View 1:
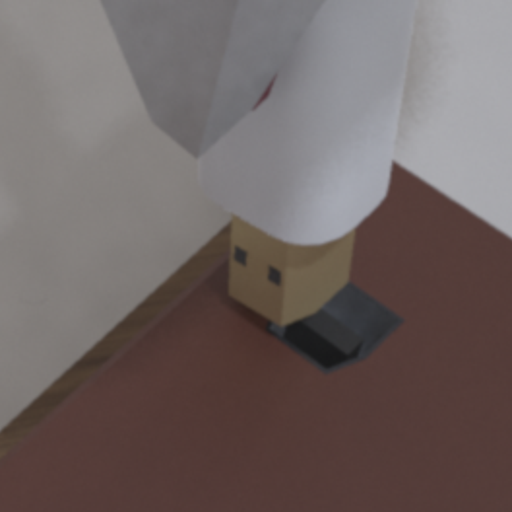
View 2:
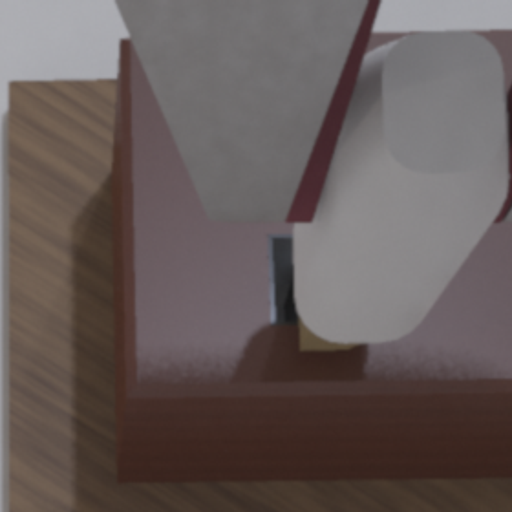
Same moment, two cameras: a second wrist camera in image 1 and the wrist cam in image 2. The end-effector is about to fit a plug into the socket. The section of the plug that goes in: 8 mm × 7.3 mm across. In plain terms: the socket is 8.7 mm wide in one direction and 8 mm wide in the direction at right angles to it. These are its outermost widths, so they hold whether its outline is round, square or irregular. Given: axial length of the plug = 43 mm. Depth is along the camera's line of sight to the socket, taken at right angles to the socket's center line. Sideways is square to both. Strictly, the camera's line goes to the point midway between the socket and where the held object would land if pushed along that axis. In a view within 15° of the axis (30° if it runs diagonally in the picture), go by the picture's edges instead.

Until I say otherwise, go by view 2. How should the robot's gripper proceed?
Tilt the plug's tail end 8° to the far side, pivoting on its bottom. Shift the plug 3.0 mm left and 3.3 mm to the far side. Then slide it straight in.
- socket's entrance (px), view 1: (328, 320)
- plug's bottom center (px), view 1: (282, 287)
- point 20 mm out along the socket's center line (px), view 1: (375, 167)
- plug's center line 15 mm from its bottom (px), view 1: (293, 154)
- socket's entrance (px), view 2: (315, 279)
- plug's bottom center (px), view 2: (337, 308)
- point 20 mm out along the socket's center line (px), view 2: (357, 165)
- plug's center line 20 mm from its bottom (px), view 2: (377, 230)
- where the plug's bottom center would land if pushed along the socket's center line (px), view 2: (333, 319)
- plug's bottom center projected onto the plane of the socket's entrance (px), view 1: (278, 303)
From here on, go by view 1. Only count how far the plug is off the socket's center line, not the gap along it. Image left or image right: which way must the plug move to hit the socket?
Image right
